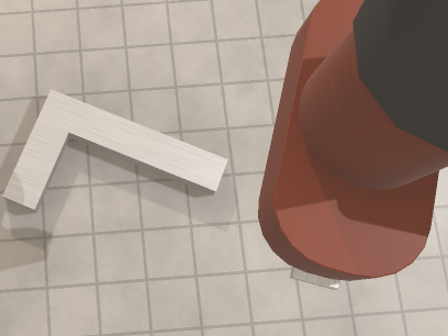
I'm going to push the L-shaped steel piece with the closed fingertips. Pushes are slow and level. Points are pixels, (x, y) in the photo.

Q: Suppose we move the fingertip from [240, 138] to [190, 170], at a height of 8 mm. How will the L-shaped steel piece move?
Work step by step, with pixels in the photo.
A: In the photo, it goes mostly left.
The center of mass is at [102, 149].
The push's line passes below the center of mass.
Pushing left, below the center of mass, turns it clockwise.
Answer: It slides, and turns clockwise by about 15° (seen from above).
